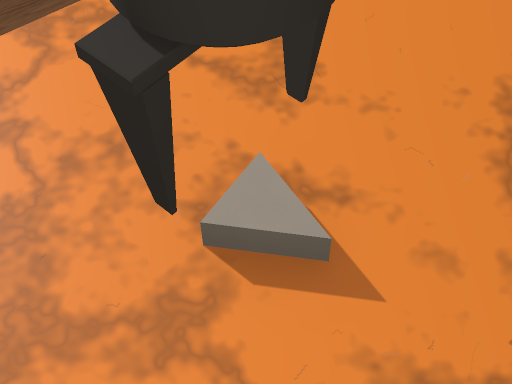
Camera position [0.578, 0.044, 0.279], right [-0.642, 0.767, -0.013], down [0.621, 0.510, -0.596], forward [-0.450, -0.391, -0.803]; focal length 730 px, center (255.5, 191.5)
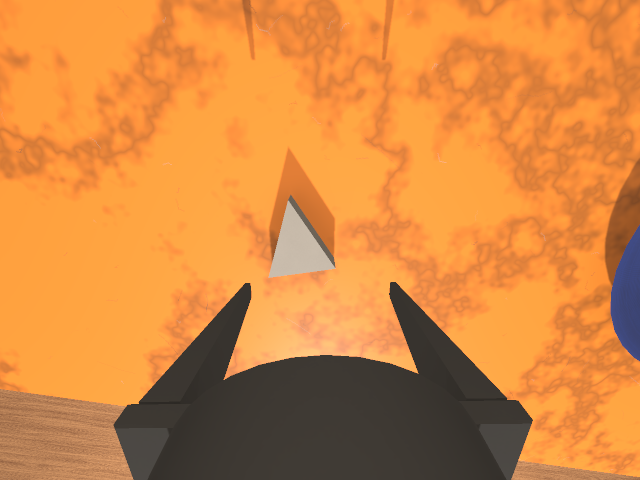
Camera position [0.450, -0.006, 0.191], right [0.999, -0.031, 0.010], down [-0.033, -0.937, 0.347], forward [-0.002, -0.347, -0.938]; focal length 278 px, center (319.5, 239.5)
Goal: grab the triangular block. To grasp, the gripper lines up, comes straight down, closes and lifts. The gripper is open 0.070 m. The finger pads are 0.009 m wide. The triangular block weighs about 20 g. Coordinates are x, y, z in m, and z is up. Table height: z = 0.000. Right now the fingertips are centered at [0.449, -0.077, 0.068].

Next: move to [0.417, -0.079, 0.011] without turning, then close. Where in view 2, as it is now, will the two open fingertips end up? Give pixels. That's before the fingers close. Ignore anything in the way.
[223, 251] and [324, 250]

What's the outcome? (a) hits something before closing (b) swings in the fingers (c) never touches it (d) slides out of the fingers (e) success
a
